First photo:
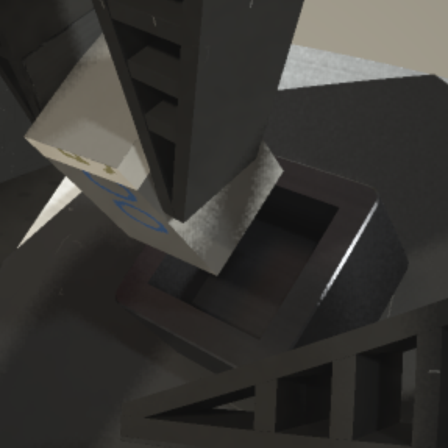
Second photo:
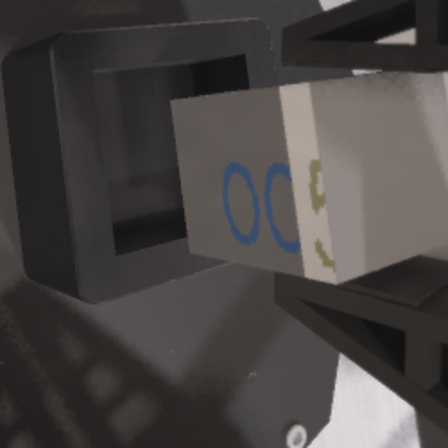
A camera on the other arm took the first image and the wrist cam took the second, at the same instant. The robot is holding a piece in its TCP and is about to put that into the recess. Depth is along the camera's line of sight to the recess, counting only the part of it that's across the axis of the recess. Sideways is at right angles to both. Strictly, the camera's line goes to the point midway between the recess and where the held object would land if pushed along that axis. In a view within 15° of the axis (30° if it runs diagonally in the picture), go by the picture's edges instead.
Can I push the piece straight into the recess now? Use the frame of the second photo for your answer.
Yes. It's lined up and straight, so slide it straight in.
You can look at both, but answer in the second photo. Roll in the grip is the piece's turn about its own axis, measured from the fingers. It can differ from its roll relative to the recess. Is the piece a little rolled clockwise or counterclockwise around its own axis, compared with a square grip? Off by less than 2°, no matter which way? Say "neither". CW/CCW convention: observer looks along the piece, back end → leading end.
Counterclockwise
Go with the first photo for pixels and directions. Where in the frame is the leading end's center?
(203, 204)
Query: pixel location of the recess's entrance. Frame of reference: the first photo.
(240, 246)
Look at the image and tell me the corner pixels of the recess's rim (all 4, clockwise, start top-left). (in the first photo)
(222, 167), (339, 207), (259, 340), (147, 283)
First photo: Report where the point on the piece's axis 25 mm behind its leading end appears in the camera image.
(123, 109)
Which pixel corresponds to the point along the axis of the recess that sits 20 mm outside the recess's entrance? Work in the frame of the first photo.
(190, 186)
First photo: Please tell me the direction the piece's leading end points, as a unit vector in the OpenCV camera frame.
[0.52, 0.40, 0.75]
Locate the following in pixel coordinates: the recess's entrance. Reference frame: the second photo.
(185, 147)
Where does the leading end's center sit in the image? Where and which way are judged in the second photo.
(242, 162)
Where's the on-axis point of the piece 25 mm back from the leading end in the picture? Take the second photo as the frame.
(368, 164)
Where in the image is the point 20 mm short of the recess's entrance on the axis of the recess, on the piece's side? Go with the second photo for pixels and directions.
(258, 145)
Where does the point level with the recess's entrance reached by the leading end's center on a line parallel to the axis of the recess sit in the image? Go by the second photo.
(181, 162)
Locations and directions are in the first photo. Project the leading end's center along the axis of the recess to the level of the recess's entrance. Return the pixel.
(246, 255)
